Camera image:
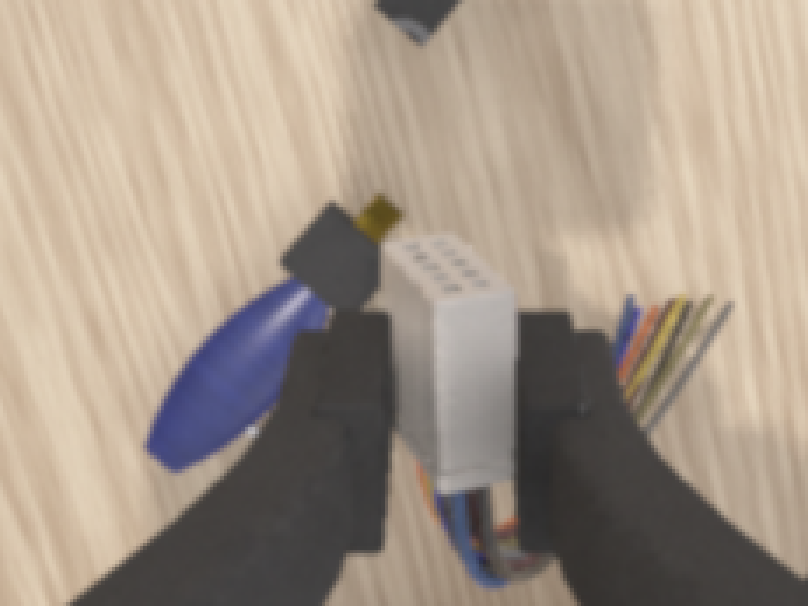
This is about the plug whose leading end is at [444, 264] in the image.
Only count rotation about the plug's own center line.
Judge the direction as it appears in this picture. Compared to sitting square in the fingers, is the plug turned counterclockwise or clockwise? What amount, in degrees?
20 deg counterclockwise
